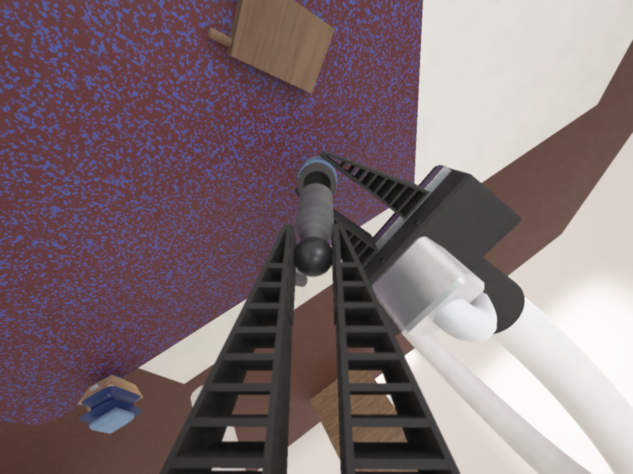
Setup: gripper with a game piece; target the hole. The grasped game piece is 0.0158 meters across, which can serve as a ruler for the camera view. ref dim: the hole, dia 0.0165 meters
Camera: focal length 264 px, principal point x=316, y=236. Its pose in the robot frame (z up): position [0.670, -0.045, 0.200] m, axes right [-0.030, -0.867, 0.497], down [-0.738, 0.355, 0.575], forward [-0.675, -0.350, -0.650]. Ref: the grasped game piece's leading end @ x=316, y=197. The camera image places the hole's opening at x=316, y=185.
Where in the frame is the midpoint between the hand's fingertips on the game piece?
x=313, y=235
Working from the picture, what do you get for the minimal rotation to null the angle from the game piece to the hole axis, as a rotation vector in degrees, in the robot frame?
[1, 13, -8]
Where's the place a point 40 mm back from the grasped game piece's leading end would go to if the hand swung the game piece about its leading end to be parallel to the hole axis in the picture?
x=313, y=225
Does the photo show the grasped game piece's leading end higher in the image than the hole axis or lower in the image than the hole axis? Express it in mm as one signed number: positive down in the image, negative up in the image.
0.2
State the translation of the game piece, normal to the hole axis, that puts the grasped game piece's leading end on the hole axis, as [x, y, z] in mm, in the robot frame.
[0.2, -0.1, -0.1]
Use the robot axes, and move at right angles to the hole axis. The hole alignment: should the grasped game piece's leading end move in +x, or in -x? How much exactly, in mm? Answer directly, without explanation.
+x, 0.2 mm
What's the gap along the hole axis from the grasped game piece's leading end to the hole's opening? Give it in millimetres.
Hard to tell when looking along the axis: about 16 to 33 mm. A side view would settle it.
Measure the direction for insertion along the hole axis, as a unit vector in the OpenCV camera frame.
[0.02, -0.37, 0.93]
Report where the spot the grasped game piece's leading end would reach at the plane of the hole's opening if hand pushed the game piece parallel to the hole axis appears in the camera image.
x=316, y=185
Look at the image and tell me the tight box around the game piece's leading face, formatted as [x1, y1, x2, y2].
[300, 183, 331, 211]
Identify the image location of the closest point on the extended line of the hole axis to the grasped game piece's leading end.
x=316, y=197
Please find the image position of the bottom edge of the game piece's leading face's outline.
x=316, y=211
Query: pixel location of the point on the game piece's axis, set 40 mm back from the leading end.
x=313, y=251
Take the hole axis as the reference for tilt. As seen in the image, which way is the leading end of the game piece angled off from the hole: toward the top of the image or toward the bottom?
top
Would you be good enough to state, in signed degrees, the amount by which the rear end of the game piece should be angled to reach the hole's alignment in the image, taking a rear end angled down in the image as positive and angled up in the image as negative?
-15°
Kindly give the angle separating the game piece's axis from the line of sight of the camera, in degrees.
29 deg
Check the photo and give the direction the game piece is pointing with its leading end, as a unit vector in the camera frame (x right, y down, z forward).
[0.02, -0.60, 0.80]
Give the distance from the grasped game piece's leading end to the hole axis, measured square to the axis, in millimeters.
0.2 mm
